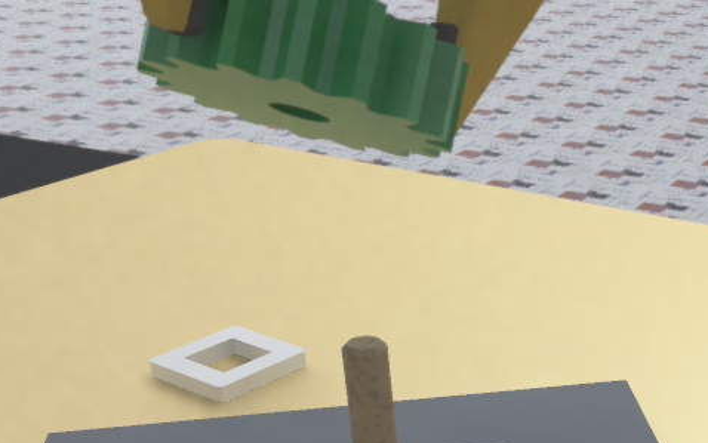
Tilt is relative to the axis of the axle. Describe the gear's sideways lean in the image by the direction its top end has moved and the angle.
Right, 18°

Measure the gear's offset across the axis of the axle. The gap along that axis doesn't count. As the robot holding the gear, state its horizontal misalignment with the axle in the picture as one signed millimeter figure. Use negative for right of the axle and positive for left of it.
+5.1 mm

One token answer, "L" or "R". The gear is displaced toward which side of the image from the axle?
L

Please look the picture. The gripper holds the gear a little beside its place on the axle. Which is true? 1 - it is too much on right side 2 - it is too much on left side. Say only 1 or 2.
2

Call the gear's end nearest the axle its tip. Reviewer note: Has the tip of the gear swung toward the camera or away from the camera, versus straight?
The tip has swung 24° toward the camera.

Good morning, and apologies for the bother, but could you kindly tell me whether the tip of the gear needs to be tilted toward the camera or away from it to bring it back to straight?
Away

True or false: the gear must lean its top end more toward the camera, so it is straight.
True

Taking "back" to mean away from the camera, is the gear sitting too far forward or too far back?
too far forward

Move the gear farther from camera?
Yes

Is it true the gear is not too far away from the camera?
Yes
